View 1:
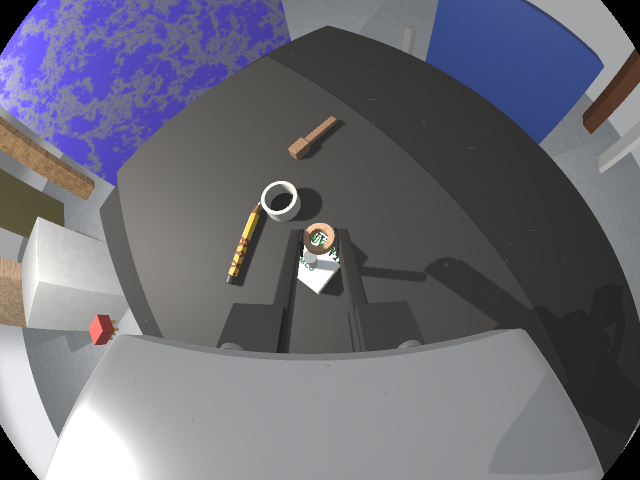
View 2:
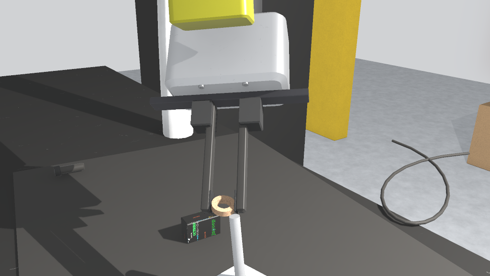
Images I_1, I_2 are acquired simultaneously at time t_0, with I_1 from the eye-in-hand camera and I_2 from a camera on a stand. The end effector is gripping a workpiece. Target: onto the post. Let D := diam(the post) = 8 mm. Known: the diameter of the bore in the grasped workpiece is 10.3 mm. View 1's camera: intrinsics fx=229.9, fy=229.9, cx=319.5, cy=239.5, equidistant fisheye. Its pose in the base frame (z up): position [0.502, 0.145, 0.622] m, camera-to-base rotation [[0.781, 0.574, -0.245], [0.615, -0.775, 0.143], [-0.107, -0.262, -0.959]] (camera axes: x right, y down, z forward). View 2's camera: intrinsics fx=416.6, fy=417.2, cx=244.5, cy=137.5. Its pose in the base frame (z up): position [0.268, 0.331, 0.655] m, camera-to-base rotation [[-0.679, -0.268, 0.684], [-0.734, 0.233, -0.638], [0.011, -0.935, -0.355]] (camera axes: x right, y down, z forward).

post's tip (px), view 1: (310, 256)
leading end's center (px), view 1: (320, 240)
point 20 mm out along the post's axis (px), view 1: (308, 251)
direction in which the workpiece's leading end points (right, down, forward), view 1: [0.21, 0.44, 0.87]
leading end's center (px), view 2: (223, 208)
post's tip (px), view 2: (234, 216)
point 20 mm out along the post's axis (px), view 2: (231, 191)
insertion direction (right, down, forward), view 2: [0.08, 0.96, 0.26]
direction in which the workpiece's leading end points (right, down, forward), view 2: [-0.08, 0.84, 0.54]
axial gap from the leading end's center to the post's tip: 9.9 mm
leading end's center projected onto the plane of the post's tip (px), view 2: (224, 220)
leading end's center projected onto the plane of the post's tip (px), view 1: (320, 243)
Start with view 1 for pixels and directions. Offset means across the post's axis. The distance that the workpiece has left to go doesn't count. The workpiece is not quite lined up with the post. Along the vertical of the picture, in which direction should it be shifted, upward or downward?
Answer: Downward
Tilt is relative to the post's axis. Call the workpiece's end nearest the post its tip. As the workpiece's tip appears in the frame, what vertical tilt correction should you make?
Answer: Tip tilted up
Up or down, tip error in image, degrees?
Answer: Down 16°
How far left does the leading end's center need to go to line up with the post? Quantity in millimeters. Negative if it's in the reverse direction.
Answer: +5.8
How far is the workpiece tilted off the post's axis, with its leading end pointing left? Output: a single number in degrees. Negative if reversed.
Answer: -12
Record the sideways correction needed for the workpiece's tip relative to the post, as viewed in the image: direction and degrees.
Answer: Left, 12°
